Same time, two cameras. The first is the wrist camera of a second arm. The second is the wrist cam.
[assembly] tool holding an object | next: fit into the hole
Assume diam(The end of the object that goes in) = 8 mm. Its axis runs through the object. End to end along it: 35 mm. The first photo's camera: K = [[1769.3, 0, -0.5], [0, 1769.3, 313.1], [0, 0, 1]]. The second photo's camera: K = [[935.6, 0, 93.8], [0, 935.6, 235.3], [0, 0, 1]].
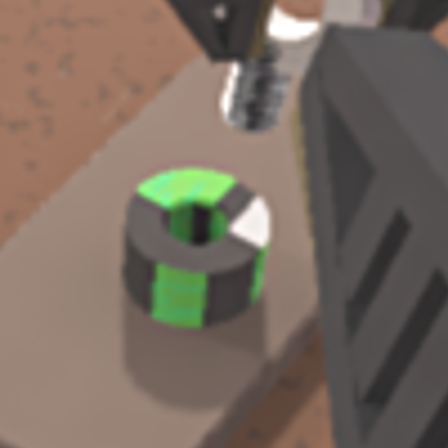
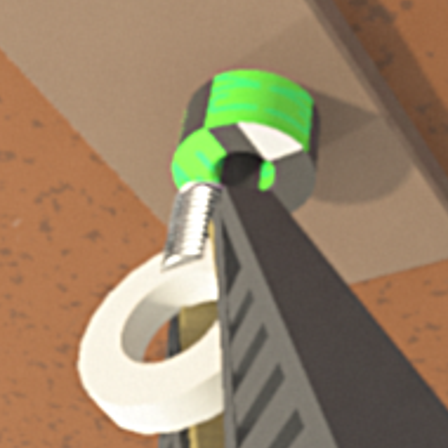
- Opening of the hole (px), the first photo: (196, 220)
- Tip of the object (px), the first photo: (249, 116)
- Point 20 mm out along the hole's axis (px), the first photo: (207, 114)
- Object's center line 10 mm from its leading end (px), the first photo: (266, 59)
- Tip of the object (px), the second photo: (205, 202)
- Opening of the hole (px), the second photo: (243, 175)
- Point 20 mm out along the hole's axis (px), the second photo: (226, 283)
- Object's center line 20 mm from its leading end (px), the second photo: (185, 313)
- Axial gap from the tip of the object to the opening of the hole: 13.9 mm
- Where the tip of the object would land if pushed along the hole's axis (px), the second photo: (219, 130)
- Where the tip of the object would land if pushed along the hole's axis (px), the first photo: (241, 189)
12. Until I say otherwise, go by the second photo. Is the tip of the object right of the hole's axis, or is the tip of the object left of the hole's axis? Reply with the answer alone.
Left
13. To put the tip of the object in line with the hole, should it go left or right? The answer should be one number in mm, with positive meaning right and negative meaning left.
4.4
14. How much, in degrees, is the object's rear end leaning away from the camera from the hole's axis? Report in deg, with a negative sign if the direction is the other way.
-8
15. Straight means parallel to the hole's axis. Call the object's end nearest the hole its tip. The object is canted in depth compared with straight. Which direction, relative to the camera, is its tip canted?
Away from the camera
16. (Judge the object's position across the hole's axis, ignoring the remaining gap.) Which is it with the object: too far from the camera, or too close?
Too close to the camera, 8.2 mm.
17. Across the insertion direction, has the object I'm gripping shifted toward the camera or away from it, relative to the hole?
It has shifted toward the camera.
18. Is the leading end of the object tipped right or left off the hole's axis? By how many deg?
0°
